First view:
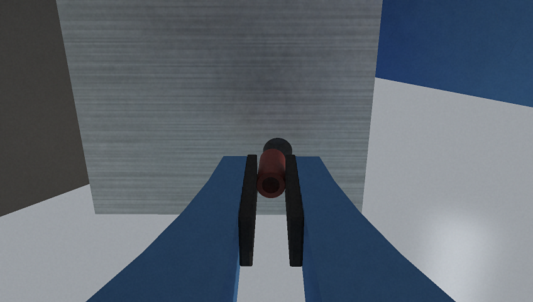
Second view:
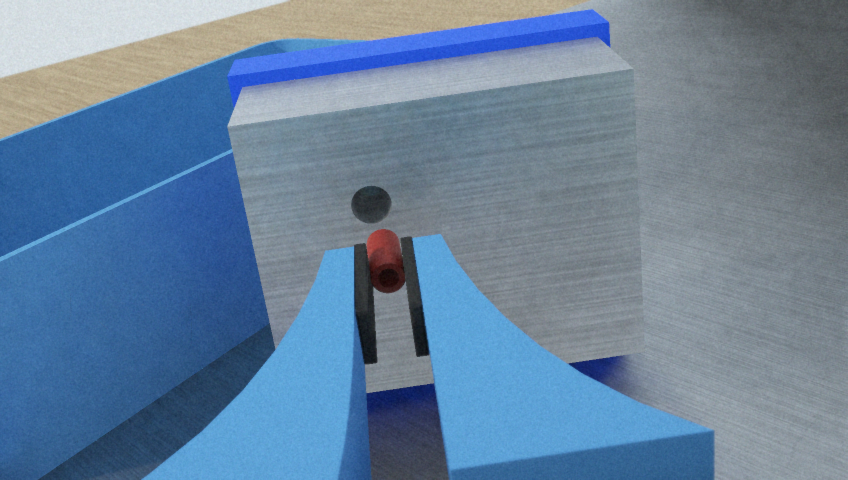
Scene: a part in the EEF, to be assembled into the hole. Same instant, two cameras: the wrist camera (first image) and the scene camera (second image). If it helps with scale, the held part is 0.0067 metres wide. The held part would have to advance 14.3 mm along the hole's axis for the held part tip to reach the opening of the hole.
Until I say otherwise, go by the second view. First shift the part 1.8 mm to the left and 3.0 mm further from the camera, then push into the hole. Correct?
Not yet. That move goes the wrong way. Move the part 1.8 mm to the left and 3.0 mm nearer to the camera. Then slide it straight in.
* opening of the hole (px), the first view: (277, 151)
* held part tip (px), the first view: (272, 160)
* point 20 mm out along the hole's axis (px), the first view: (278, 181)
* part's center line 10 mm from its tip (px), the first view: (271, 176)
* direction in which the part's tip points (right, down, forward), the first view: [0.04, -0.34, 0.94]
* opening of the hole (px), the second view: (371, 204)
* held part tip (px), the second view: (383, 244)
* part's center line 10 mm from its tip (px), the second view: (386, 266)
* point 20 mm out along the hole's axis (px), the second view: (373, 242)
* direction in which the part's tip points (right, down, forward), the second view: [-0.10, -0.42, 0.90]
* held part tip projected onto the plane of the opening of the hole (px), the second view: (380, 217)
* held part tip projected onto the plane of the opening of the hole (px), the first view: (272, 141)
